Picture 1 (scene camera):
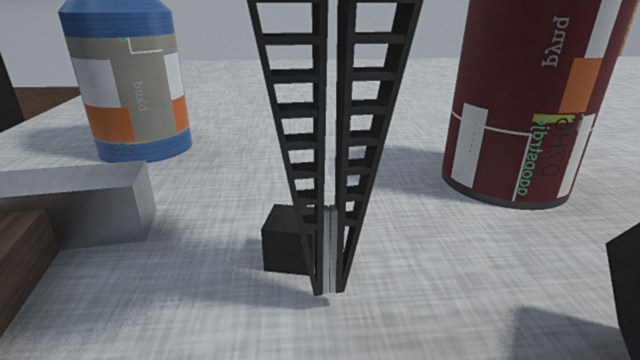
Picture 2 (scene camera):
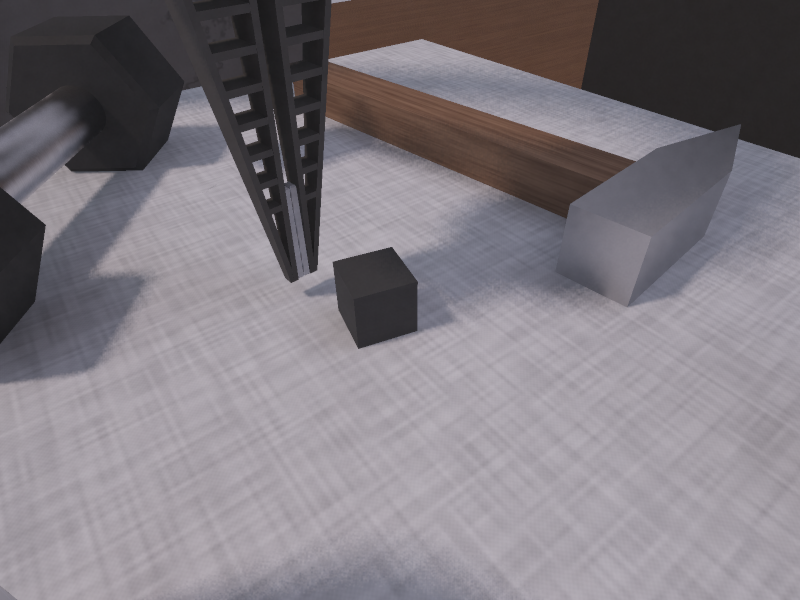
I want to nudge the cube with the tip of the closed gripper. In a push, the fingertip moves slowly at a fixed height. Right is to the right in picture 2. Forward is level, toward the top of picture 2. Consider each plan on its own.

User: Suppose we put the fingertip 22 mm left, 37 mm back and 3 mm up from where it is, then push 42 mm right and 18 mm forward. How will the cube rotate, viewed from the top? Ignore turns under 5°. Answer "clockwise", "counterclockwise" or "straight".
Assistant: straight

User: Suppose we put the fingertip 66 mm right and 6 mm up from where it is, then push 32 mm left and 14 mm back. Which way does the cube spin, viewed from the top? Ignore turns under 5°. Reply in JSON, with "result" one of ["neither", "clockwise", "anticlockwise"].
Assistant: {"result": "neither"}

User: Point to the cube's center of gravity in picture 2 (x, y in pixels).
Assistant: (375, 296)
